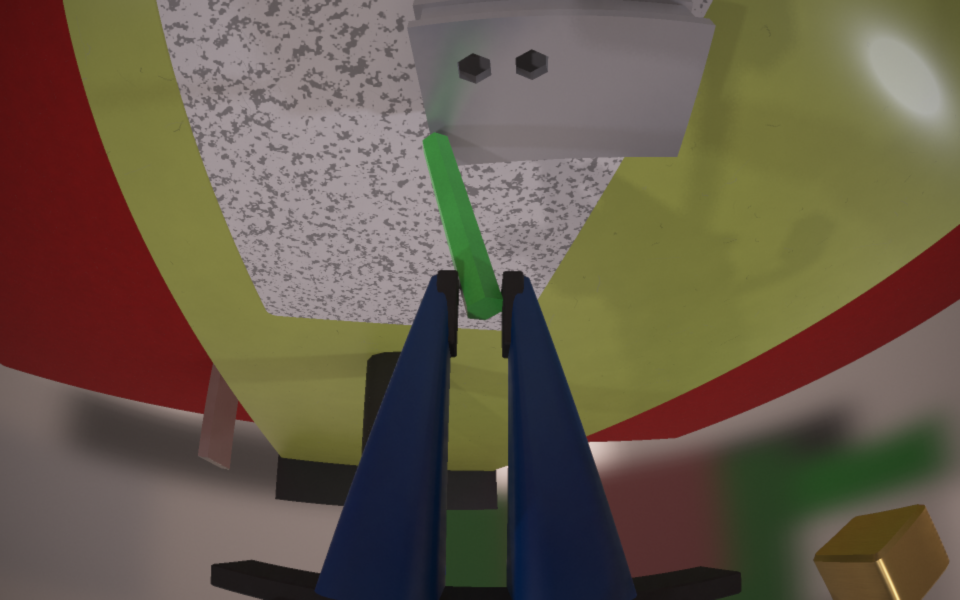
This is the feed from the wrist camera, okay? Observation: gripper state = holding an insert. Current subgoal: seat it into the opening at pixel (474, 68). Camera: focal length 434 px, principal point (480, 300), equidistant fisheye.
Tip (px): (435, 144)
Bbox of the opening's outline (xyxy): [457, 53, 491, 83]
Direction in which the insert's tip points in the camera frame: [-0.24, -0.80, 0.55]
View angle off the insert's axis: 35°
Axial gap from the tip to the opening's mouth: 5.5 mm
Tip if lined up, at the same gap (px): (474, 76)
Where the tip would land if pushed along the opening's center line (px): (435, 135)

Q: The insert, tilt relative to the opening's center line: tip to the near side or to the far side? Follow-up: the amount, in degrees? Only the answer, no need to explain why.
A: Far side, 6°

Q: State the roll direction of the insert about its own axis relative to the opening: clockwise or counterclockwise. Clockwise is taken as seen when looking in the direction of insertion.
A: Clockwise

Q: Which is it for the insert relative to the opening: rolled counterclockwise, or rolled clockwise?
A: Clockwise

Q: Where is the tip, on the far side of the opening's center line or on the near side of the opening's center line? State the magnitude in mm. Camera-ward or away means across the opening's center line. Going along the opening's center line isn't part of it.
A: Far side, 33.3 mm

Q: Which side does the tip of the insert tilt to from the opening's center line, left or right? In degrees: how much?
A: Left, 12°

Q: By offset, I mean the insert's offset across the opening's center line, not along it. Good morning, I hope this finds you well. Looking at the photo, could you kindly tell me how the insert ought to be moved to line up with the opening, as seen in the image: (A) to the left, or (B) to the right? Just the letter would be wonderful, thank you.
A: B

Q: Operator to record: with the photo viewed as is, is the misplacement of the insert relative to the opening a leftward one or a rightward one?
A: Leftward
